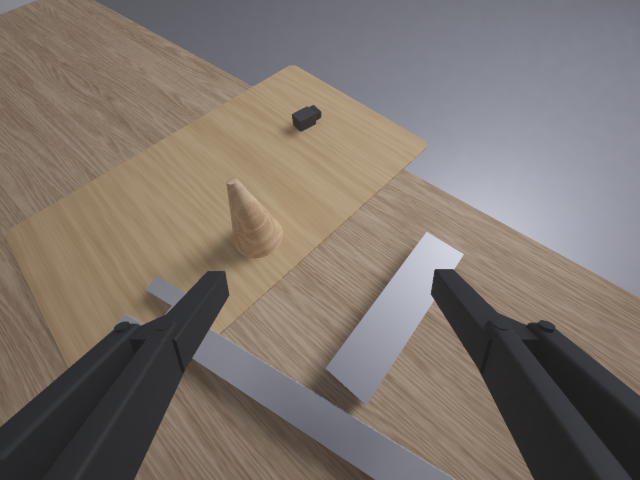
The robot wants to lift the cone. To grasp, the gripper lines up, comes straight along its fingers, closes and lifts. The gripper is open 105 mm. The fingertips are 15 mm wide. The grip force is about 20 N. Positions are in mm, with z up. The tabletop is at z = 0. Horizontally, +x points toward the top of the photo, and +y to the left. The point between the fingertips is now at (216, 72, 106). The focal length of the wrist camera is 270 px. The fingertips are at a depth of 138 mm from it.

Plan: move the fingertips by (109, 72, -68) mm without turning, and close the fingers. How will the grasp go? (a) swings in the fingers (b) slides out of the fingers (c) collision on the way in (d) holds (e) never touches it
d

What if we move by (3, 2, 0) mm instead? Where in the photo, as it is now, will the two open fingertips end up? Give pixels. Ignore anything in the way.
(225, 278) and (427, 276)

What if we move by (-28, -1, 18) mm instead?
(203, 333) and (462, 333)

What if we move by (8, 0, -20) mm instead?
(241, 281) and (417, 280)

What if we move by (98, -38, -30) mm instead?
(308, 175) and (444, 173)
